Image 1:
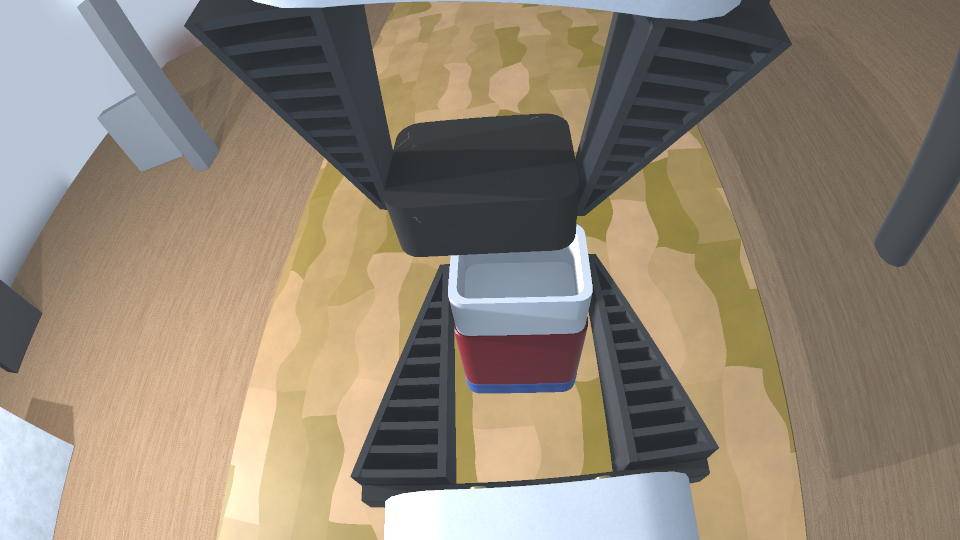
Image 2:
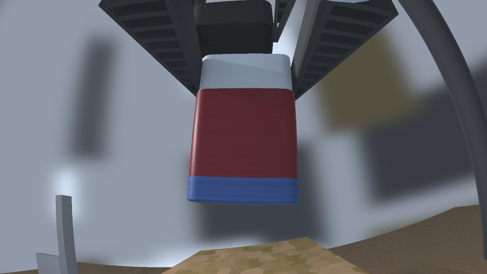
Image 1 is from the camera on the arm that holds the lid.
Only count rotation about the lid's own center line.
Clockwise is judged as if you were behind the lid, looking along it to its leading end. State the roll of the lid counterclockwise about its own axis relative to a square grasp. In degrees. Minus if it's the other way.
0

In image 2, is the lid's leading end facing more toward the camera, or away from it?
toward

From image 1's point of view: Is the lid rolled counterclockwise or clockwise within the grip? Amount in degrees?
0 deg
